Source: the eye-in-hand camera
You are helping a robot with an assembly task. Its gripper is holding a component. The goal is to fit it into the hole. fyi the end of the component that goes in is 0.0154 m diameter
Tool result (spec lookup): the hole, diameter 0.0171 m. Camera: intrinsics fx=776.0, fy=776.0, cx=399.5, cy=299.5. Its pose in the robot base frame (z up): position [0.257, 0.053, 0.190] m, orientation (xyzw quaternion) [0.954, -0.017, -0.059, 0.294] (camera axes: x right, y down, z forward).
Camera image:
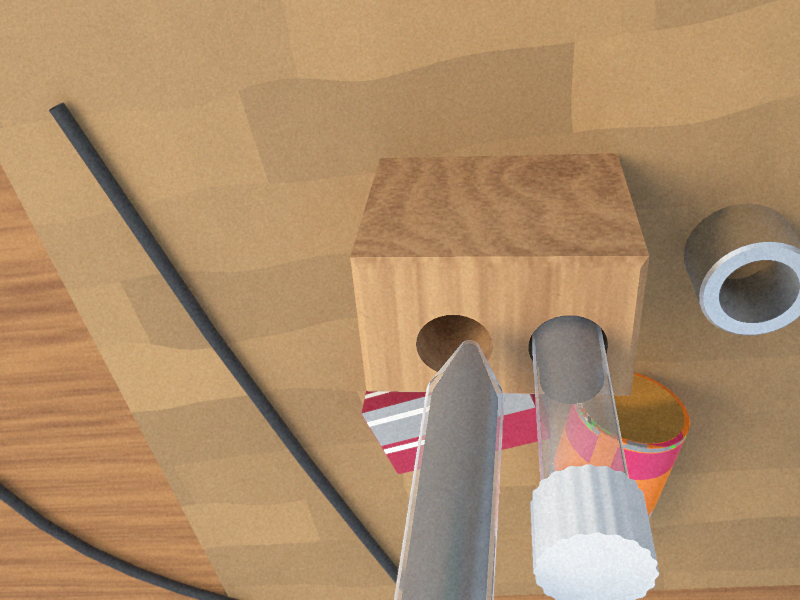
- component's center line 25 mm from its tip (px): (460, 441)
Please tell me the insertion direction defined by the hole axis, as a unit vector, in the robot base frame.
[0.00, 0.00, -1.00]
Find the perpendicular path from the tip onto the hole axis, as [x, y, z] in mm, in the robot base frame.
[-3.8, -5.8, 0.0]
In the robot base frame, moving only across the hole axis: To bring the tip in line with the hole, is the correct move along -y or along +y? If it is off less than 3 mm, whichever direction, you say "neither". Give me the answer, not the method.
-y
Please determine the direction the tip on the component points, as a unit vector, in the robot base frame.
[0.05, 0.13, -0.99]
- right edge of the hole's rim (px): (492, 348)
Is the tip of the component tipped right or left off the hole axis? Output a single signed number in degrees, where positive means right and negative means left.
2
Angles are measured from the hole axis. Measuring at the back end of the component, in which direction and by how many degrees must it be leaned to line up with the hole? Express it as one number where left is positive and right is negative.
-2°
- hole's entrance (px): (454, 346)
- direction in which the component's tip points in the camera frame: [0.14, -0.66, 0.74]
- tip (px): (470, 346)
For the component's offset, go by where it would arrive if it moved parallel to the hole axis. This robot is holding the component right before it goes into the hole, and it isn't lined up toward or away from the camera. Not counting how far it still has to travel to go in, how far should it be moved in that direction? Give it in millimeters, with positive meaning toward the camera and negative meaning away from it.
-6 mm
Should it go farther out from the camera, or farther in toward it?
Farther out from the camera, 6 mm.
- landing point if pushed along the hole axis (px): (471, 324)
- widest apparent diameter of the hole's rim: 77 px
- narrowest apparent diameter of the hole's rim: 60 px
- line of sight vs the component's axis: 45°
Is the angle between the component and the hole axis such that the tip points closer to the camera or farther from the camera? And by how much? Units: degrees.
8° closer
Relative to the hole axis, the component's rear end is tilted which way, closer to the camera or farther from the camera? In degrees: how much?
8° farther
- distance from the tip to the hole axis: 7 mm
